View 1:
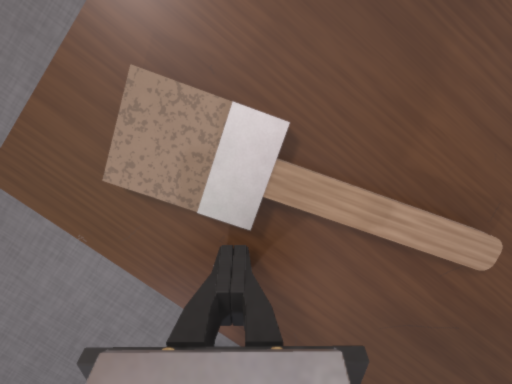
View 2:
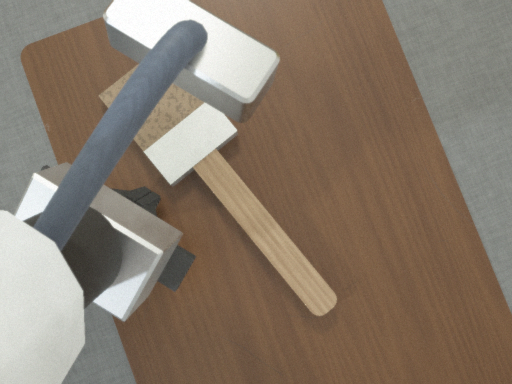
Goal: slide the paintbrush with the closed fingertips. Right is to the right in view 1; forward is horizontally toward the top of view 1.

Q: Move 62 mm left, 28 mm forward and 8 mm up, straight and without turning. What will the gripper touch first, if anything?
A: Nothing

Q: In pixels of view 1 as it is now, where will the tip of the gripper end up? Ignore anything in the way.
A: (98, 213)

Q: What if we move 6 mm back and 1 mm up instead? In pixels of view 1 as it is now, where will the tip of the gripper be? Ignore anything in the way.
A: (234, 273)
